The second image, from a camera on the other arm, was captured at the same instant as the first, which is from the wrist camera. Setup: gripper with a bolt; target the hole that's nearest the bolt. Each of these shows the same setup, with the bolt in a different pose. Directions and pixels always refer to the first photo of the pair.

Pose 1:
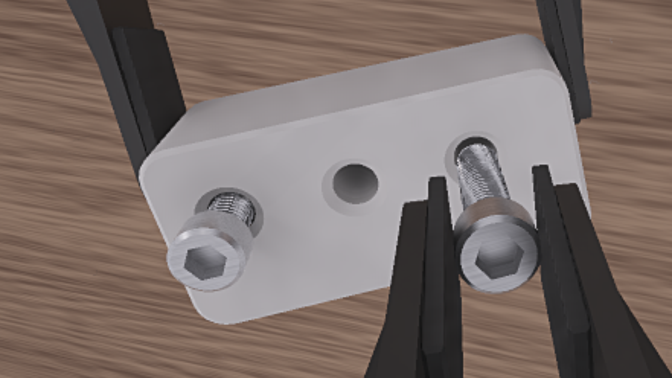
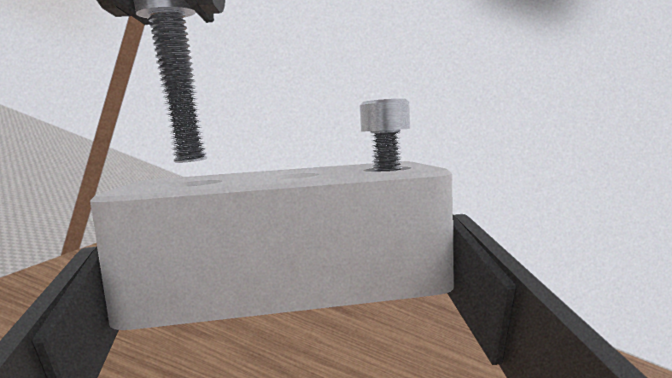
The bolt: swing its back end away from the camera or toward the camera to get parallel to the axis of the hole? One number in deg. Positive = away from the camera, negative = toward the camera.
3
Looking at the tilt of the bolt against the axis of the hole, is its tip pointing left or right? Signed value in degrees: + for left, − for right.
2
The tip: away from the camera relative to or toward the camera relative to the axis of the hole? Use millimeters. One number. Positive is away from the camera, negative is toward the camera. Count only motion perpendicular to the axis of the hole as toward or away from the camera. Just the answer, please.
-2
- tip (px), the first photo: (477, 163)
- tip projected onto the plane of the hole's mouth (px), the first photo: (475, 151)

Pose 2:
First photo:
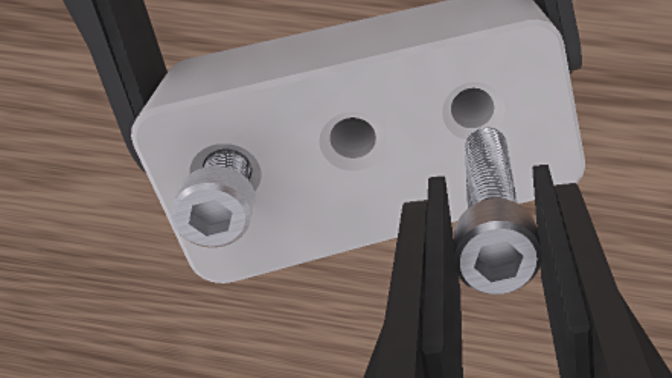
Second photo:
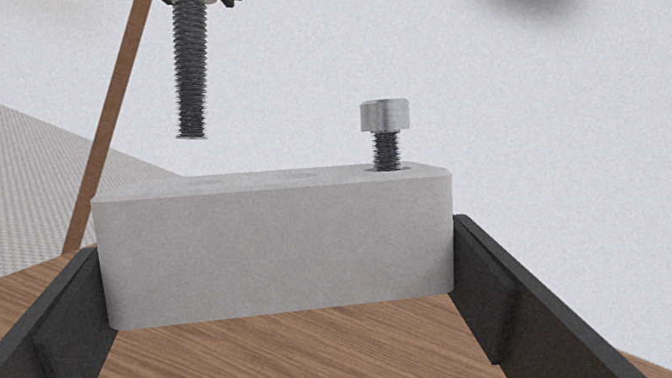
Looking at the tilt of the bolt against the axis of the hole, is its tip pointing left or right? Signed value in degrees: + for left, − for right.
-5
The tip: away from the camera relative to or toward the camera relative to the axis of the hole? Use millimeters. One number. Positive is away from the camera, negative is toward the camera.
3
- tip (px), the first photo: (486, 145)
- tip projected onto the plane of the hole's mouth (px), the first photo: (478, 123)

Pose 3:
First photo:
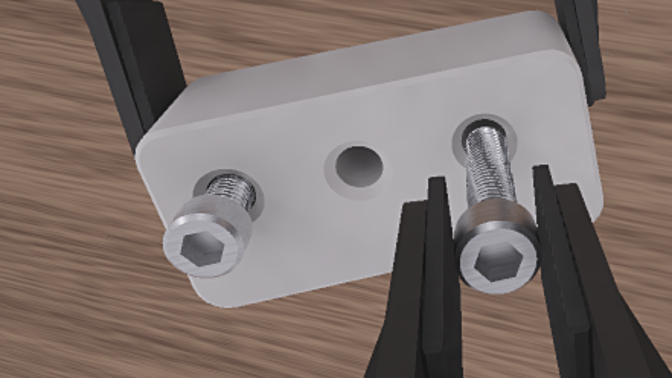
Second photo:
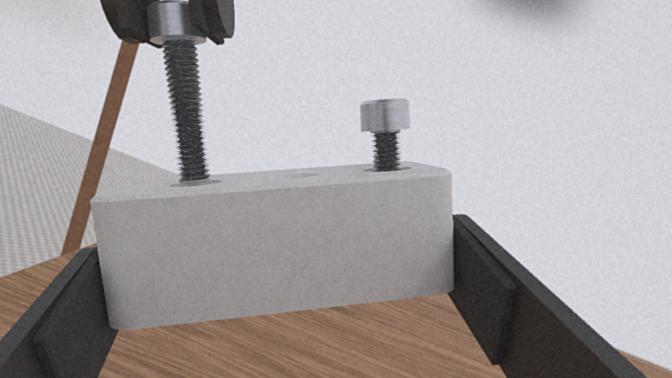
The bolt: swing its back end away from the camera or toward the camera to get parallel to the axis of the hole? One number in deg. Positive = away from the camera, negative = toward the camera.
0
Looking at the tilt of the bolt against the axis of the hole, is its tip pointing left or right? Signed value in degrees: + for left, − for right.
0
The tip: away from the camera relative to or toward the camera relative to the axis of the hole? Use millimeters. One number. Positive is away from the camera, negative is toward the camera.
0
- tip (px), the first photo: (486, 145)
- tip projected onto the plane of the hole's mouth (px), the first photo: (485, 144)

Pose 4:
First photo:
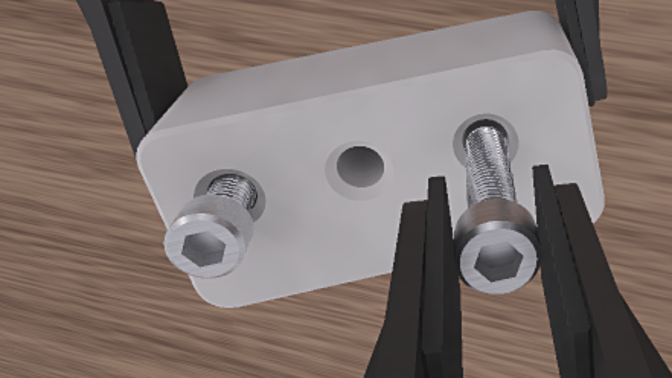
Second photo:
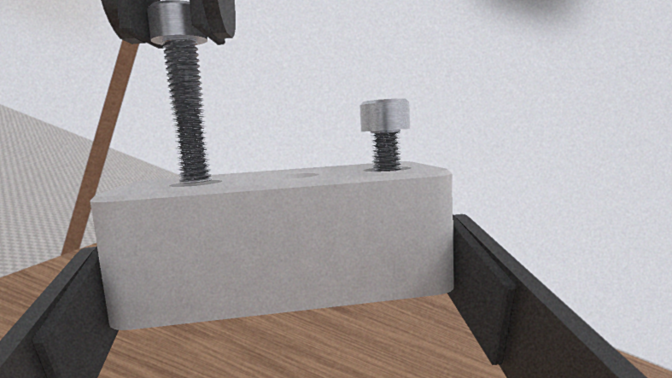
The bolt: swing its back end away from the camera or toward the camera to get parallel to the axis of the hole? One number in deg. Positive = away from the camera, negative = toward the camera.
0
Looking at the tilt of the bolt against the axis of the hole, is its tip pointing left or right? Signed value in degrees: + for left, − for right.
0
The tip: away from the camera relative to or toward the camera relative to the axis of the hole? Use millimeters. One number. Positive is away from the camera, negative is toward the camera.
0
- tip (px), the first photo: (486, 145)
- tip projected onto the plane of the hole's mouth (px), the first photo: (485, 144)
